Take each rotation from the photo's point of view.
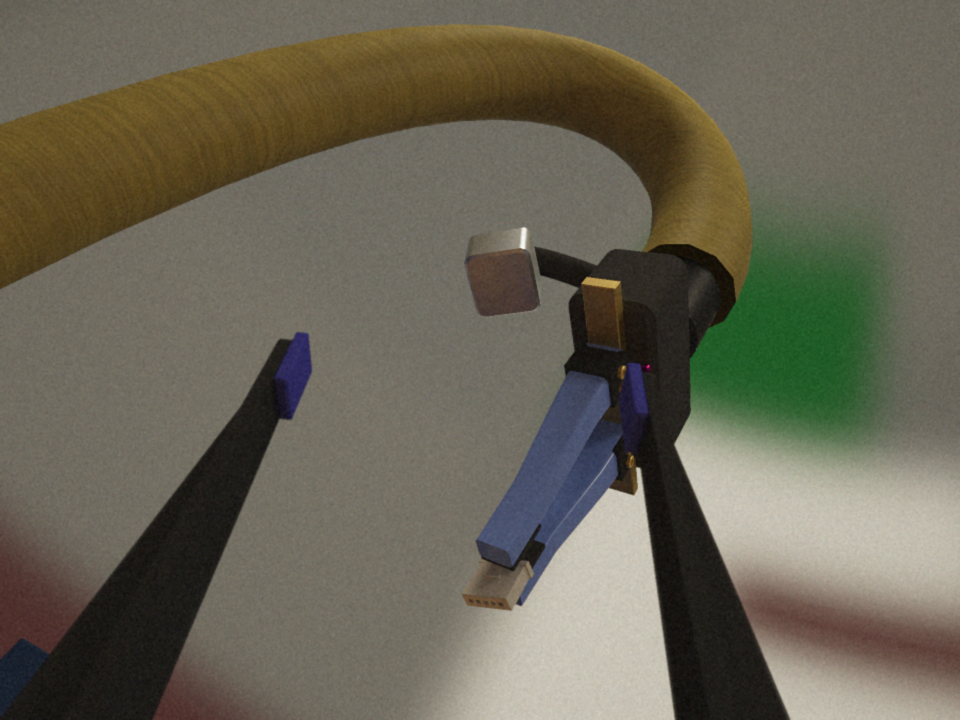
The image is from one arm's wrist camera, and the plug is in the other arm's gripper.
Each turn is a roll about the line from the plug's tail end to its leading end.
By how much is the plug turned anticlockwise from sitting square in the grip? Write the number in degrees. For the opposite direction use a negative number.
+15
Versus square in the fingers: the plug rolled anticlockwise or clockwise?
Anticlockwise
